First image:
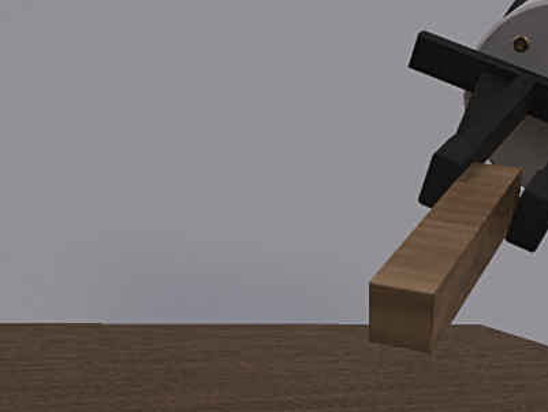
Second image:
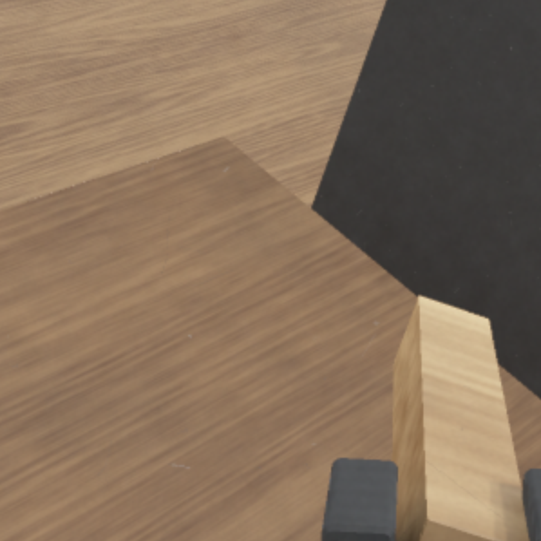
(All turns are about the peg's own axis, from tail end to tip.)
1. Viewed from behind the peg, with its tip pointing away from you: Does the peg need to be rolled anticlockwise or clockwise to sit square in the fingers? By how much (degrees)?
16 degrees anticlockwise
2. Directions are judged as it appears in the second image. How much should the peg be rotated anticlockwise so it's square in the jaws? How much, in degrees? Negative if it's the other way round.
+16
